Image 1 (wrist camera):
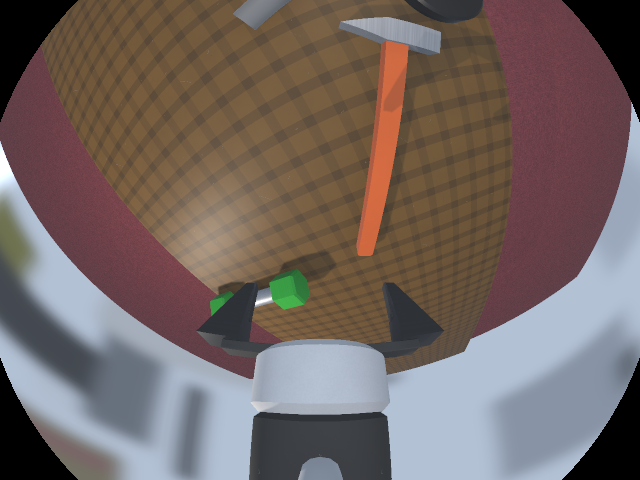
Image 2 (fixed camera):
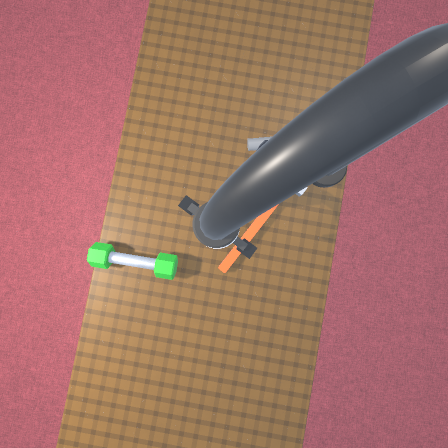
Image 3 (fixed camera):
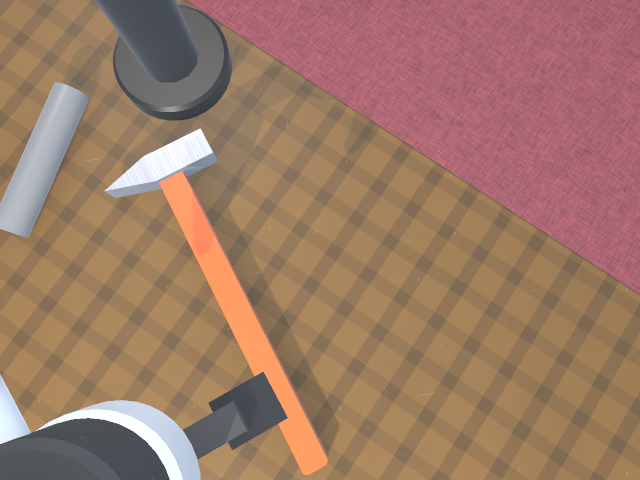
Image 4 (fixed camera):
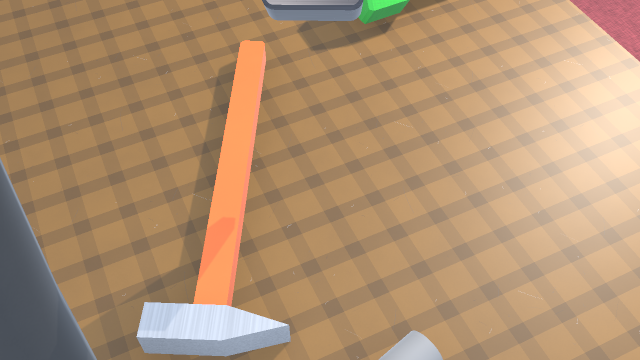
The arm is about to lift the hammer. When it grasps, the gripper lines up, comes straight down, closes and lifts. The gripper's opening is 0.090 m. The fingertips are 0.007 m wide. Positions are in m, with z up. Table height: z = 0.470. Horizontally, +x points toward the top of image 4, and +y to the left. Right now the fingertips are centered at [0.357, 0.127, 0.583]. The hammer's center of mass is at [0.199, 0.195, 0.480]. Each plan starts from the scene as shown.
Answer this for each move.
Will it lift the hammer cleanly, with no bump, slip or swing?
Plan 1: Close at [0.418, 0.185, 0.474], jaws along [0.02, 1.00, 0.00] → No
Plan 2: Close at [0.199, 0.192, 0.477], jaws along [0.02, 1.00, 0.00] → Yes
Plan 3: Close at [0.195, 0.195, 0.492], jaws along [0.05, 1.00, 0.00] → No
